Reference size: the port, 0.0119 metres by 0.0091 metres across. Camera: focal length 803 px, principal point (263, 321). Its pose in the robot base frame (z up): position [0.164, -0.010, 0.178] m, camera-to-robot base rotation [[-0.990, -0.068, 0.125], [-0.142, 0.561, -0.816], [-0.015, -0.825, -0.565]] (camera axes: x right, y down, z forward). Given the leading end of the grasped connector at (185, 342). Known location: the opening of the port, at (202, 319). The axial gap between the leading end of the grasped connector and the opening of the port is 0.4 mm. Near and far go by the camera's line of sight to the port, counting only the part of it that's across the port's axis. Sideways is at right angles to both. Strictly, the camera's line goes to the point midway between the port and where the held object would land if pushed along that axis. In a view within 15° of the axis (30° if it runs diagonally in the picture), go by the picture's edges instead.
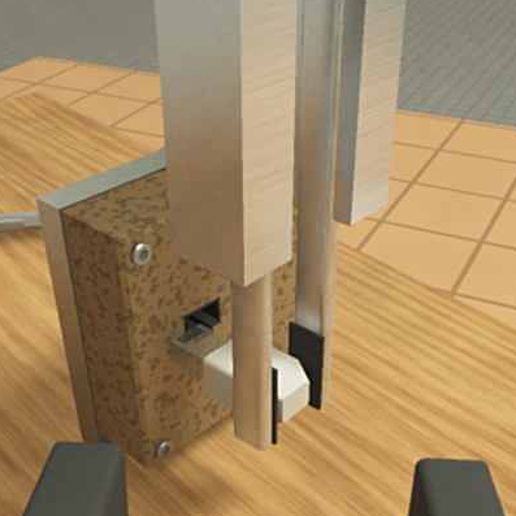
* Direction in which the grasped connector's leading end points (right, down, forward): [-0.75, -0.36, 0.55]
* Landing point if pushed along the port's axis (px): (184, 341)

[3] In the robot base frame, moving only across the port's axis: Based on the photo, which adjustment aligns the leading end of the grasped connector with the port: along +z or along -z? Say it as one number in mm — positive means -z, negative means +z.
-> -4

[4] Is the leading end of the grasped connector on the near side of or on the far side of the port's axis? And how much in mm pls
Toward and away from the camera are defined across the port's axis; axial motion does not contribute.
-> Near side, 2 mm

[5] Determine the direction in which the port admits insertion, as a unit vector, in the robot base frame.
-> [0.81, -0.58, 0.00]

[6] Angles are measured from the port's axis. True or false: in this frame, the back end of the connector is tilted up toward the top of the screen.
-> True

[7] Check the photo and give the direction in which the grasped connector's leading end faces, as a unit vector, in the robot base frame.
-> [0.84, -0.55, 0.00]

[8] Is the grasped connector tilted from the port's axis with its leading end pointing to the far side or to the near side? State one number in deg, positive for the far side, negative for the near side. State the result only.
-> -2

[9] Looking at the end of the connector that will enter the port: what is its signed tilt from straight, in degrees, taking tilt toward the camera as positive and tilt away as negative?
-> 2°

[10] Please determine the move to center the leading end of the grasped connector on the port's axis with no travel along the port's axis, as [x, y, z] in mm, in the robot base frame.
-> [-4.2, -5.9, 3.9]

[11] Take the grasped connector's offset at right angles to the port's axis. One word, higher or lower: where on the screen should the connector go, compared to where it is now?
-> higher
